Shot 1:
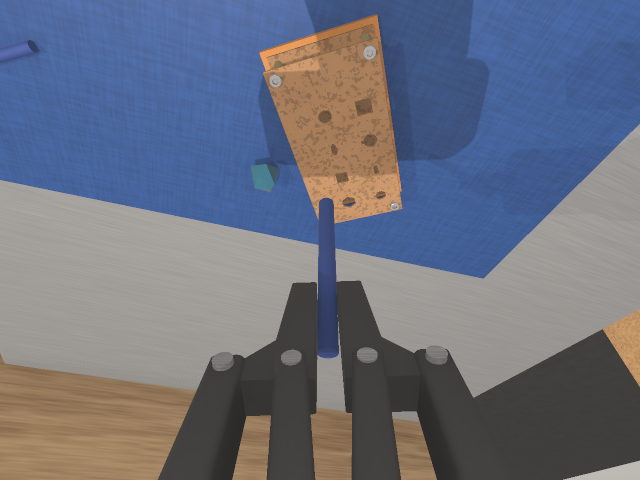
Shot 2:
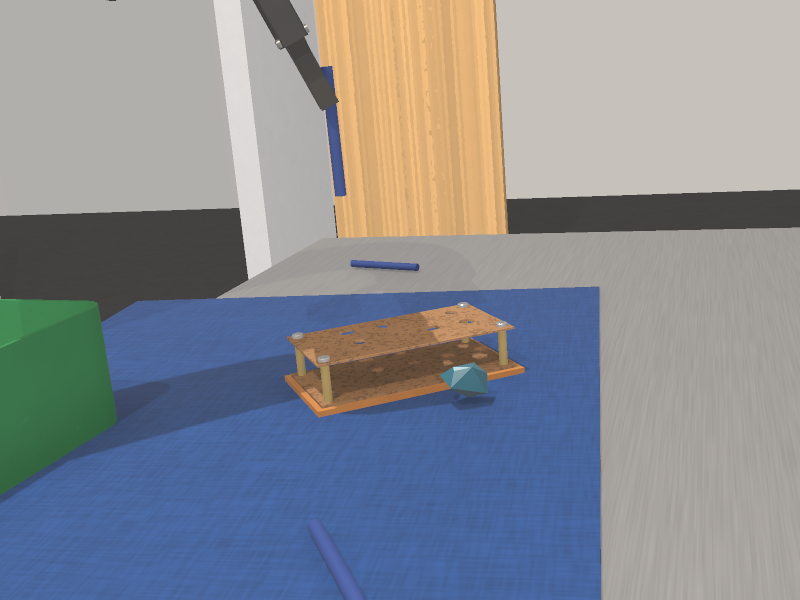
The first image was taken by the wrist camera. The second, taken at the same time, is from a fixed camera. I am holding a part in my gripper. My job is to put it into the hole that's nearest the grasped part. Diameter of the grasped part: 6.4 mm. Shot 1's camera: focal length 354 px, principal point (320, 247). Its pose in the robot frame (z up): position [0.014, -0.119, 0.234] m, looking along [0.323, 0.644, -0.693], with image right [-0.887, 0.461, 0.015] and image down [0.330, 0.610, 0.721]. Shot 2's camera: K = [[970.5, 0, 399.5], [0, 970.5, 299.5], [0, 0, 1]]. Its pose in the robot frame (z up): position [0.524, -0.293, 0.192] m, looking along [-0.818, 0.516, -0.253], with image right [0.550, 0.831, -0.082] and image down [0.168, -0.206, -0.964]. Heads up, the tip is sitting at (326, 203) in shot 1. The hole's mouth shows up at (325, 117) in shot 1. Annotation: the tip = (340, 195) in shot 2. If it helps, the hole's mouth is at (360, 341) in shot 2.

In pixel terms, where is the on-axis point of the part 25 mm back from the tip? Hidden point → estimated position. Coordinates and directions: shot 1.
(326, 244)
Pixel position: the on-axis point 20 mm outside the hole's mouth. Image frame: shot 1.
(326, 134)
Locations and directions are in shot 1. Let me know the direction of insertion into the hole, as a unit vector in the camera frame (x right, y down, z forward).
[-0.02, -0.72, 0.69]
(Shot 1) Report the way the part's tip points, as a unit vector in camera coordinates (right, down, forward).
[0.00, -0.71, 0.70]
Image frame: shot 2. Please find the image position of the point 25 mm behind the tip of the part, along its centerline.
(335, 150)
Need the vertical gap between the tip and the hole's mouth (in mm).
86.0 mm
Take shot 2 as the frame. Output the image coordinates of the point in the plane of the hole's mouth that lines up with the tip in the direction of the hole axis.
(355, 343)
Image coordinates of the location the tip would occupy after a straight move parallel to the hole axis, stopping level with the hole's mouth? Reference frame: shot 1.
(322, 112)
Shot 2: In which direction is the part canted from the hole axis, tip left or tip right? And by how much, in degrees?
Right, 0.8 degrees
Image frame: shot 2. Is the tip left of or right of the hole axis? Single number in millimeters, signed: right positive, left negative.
-3.1
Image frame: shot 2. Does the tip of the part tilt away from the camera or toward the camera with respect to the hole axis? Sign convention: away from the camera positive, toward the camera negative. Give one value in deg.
1.2
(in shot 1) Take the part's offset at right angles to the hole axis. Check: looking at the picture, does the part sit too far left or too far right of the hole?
Too far left
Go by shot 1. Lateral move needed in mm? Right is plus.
1.6 mm
